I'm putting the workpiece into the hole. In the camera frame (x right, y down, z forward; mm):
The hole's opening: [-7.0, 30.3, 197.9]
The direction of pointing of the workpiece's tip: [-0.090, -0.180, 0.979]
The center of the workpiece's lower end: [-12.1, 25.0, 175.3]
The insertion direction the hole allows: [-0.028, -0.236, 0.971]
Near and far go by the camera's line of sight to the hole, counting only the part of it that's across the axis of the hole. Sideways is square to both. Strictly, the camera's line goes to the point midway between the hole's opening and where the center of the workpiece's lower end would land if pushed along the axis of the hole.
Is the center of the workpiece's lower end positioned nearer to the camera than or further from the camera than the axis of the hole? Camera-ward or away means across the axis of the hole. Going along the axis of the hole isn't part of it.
Nearer
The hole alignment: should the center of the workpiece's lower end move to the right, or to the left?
Right
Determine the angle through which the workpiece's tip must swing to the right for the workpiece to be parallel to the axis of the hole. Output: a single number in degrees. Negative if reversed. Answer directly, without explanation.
3
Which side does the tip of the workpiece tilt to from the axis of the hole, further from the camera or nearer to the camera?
Further
